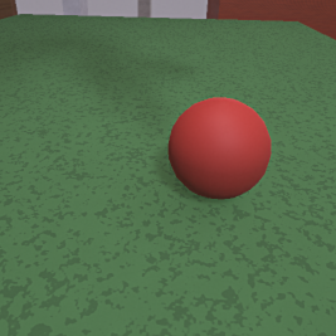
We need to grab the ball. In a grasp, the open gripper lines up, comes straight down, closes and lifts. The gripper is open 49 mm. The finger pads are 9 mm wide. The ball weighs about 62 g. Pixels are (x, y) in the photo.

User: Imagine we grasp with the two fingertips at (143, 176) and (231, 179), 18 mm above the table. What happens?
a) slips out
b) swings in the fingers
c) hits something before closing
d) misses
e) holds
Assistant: c
